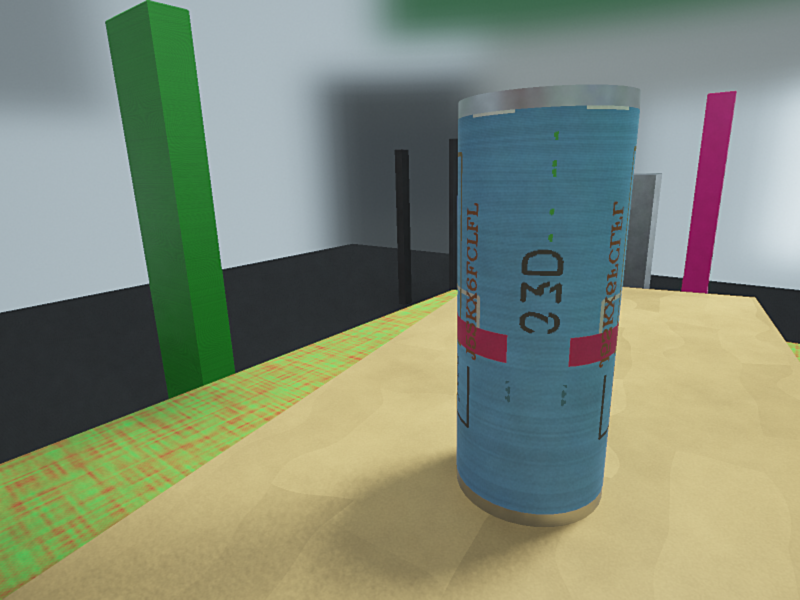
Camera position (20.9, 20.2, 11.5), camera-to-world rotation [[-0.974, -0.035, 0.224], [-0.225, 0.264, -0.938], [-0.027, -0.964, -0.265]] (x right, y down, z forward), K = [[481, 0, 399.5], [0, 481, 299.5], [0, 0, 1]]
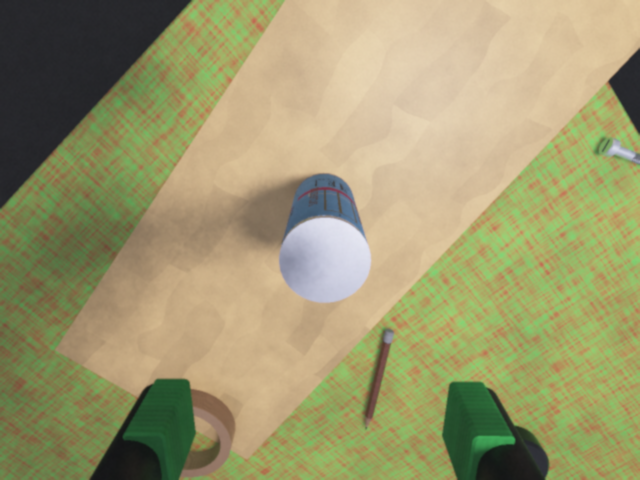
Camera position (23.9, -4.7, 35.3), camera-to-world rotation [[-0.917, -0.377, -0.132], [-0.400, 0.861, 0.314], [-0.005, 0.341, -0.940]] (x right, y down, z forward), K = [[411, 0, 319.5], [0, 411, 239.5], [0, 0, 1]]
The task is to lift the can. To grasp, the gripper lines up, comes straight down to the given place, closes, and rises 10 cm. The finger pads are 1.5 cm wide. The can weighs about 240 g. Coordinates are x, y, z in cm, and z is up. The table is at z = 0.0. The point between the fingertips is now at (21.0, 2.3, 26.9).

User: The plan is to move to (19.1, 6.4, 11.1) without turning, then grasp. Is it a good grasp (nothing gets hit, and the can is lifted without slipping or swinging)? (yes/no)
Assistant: no
